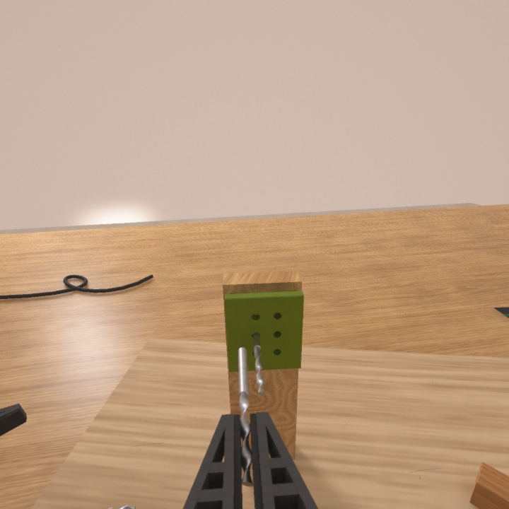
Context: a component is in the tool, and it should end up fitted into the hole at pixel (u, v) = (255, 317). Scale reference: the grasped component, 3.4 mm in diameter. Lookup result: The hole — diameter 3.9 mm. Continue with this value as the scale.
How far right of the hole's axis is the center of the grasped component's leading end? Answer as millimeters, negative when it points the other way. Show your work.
Leading end at [242, 350], hole at [255, 317]
Gap along the axis ≈ 28.6 mm
Pushed straight in, it lands at [241, 312]
Its miss has a component of 14.0 px left
Scale that way ≈ 2.05 px/mm
Offset = 14.0 / 2.05 = 6.8 mm
Final answer: -6.8
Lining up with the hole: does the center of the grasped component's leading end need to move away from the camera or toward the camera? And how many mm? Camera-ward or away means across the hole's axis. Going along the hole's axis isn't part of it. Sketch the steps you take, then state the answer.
Leading end at [242, 350], hole at [255, 317]
Gap along the axis ≈ 28.6 mm
Pushed straight in, it lands at [241, 312]
Its miss has a component of 6.0 px toward the camera
Scale that way ≈ 1.77 px/mm
Offset = 6.0 / 1.77 = 3.4 mm
Final answer: 3.4 mm away
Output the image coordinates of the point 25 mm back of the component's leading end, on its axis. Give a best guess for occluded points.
[244, 401]
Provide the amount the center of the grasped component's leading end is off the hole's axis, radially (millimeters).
7.6
